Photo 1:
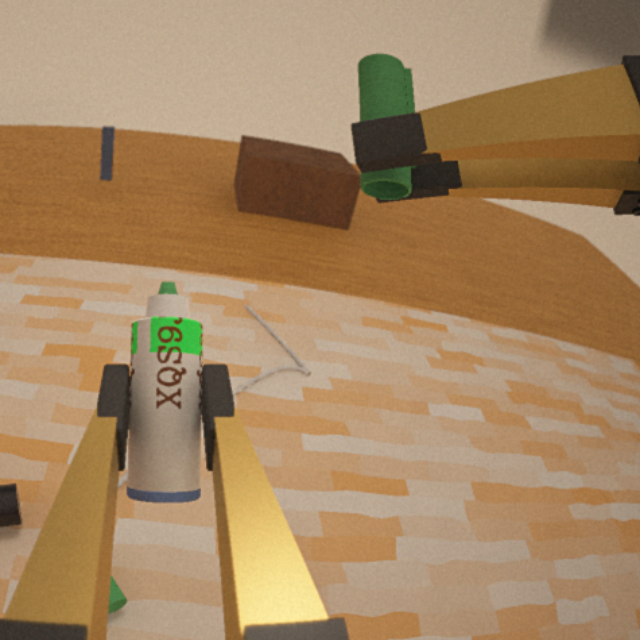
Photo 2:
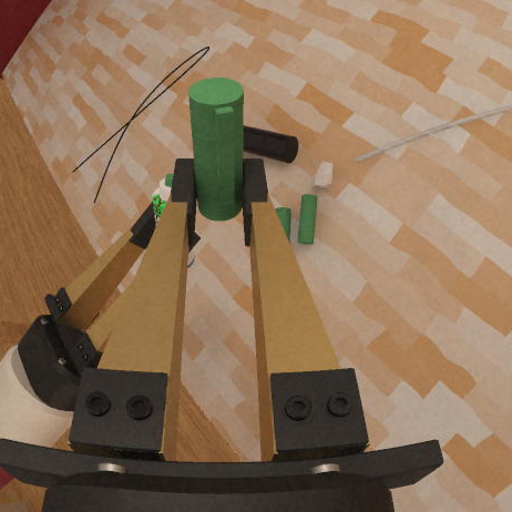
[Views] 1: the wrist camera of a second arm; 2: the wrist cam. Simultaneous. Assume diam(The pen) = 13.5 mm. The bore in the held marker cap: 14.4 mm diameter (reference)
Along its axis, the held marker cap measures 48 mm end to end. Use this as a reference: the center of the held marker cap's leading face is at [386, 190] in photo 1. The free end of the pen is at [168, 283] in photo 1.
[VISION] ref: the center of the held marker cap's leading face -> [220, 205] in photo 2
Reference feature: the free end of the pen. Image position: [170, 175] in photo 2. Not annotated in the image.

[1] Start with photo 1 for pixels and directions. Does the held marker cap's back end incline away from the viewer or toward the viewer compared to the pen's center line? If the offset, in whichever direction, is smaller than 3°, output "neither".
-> Toward
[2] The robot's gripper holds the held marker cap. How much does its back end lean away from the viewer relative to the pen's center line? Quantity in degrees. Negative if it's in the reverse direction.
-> -4
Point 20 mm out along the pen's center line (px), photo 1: [169, 222]
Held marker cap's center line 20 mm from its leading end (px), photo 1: [384, 134]
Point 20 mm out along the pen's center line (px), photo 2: [167, 143]
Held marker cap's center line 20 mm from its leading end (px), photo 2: [218, 163]
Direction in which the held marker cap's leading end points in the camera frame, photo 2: [0.03, 0.75, 0.67]
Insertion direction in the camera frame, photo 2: [0.00, 0.82, 0.58]
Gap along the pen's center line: 30.1 mm
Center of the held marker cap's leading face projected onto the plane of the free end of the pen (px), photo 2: [219, 262]
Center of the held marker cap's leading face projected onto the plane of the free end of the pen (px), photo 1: [395, 282]
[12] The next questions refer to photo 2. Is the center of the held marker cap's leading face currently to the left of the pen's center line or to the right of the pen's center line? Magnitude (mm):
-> 21.1 mm right
